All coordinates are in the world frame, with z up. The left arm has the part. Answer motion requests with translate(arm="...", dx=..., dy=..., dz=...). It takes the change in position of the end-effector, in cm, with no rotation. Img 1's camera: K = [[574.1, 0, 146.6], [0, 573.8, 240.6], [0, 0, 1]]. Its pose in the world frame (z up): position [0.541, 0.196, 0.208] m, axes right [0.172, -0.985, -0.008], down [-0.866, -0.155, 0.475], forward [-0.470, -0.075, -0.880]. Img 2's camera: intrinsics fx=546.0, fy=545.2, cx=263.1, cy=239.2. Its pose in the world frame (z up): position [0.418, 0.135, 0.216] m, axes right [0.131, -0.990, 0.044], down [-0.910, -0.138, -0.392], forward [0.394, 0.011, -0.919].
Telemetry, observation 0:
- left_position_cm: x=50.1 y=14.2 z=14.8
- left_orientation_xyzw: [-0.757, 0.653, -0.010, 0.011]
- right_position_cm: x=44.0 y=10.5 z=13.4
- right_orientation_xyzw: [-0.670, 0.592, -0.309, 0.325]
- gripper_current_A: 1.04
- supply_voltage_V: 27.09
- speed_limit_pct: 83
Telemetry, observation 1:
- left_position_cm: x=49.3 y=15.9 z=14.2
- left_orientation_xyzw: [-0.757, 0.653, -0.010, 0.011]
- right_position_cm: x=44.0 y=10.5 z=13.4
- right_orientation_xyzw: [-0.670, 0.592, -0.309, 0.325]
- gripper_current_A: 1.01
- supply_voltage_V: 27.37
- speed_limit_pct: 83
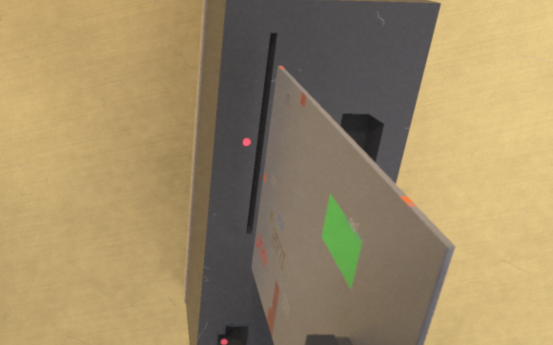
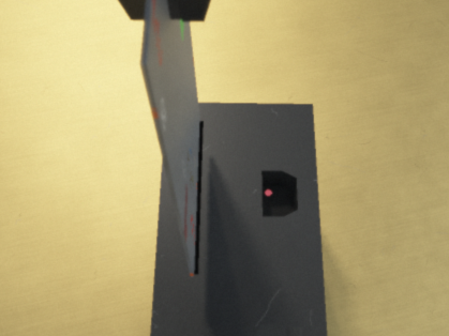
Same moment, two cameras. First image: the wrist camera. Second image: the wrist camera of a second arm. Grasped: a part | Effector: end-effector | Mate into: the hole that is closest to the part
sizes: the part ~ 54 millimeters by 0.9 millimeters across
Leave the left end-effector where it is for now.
translate(arm="left", dx=0.0, dy=0.0, dz=0.0)
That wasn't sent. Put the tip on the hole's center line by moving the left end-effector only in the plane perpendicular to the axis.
translate(arm="left", dx=0.5, dy=0.1, dz=0.0)
